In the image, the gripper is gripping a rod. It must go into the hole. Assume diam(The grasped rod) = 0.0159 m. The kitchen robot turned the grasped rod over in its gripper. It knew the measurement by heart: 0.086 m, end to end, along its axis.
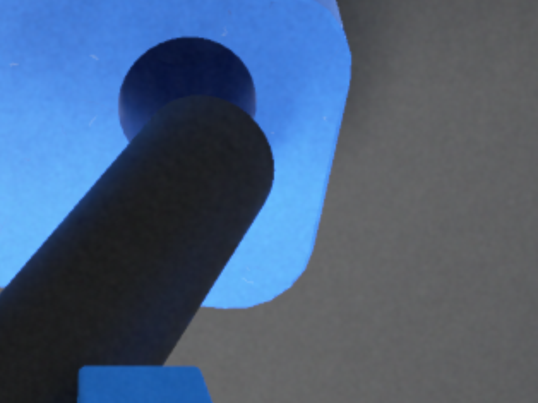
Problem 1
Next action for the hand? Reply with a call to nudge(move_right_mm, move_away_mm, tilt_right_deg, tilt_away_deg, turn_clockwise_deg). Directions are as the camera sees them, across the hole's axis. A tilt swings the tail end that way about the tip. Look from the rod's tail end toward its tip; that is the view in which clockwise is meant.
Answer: nudge(-2.2, -2.4, 19, 1, 0)

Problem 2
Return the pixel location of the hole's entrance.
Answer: [186, 106]

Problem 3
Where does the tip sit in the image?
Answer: [207, 161]

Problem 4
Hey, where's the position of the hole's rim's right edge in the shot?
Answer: [256, 101]

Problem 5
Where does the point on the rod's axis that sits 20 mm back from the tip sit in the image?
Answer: [147, 243]

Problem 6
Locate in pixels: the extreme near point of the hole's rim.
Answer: [184, 36]

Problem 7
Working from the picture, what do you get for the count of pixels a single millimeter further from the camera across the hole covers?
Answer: 8.3

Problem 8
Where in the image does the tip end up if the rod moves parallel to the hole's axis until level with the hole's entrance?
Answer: [206, 124]

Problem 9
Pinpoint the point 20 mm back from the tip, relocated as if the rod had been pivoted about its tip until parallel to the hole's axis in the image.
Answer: [211, 247]

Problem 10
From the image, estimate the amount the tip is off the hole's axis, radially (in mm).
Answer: 3.2
